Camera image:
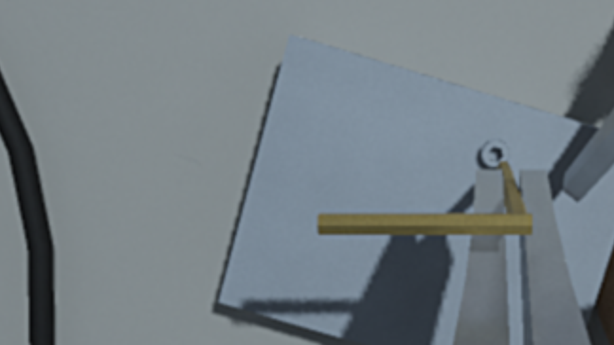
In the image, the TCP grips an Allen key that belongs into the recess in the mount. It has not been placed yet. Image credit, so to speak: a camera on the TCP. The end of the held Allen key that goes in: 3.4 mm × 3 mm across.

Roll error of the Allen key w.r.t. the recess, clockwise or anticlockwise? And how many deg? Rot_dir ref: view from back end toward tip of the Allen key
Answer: Unclear from this view: somewhere between 13° anticlockwise and 45° anticlockwise. I'd look again from closer, or from another side.
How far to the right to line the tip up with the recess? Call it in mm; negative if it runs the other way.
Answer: -1.9
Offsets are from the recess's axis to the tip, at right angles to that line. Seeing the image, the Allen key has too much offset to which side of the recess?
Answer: The right
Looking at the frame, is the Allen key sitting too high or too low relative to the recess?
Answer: Too low
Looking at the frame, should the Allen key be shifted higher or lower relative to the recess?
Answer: Higher
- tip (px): x=503, y=167
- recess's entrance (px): x=495, y=154
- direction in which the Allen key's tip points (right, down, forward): [0.00, -0.15, 0.99]
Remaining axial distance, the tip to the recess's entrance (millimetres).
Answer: Can't tell exactly from nearly end-on: probably 0 to 8 mm. A look from the side would help.
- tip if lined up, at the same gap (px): x=495, y=155
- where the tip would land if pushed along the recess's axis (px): x=503, y=165
